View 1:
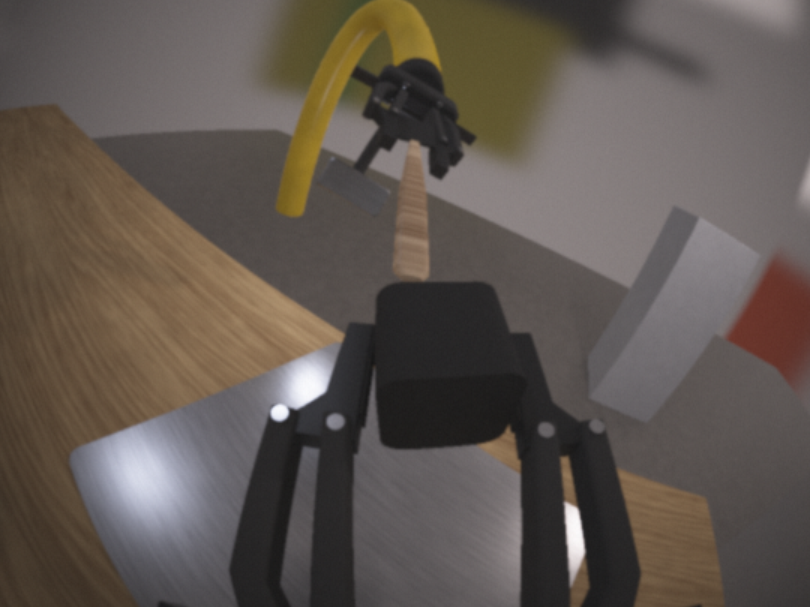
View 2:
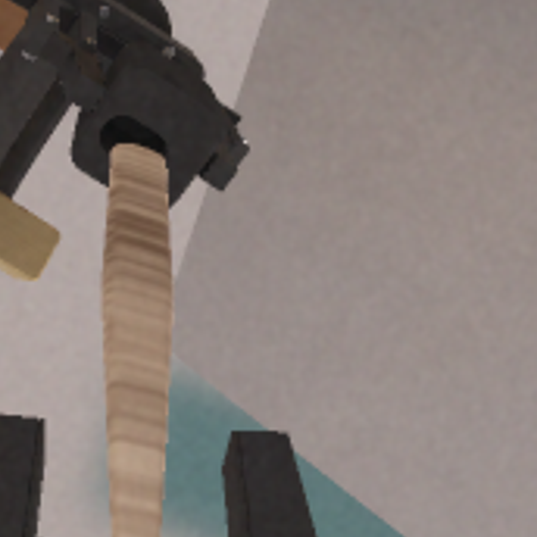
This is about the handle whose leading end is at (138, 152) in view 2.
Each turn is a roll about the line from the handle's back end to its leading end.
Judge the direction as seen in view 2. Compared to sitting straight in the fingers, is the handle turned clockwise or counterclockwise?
Clockwise
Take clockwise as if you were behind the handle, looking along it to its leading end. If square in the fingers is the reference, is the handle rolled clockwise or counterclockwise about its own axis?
Clockwise
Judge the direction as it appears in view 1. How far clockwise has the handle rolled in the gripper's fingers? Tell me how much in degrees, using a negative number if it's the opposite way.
-15
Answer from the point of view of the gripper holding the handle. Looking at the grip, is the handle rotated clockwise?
Yes
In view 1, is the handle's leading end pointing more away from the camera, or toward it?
Toward
